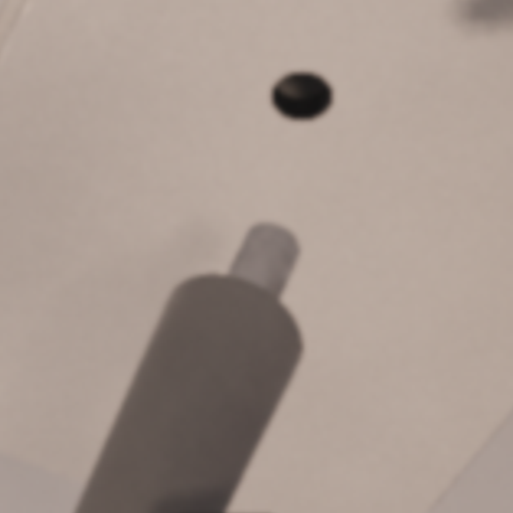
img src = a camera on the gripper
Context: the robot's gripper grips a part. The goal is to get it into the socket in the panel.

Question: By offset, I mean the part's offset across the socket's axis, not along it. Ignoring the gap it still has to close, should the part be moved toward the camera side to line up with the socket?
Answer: No
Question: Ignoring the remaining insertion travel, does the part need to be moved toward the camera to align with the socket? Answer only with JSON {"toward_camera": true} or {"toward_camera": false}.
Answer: {"toward_camera": false}
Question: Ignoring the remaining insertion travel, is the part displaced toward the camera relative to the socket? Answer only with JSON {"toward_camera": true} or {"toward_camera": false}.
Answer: {"toward_camera": true}
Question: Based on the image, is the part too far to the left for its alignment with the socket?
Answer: Yes
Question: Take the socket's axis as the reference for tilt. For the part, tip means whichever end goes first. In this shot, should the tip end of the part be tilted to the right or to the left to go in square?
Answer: It should be tilted to the left.
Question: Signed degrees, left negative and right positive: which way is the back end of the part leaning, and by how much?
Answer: -17°
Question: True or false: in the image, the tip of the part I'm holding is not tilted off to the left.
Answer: True
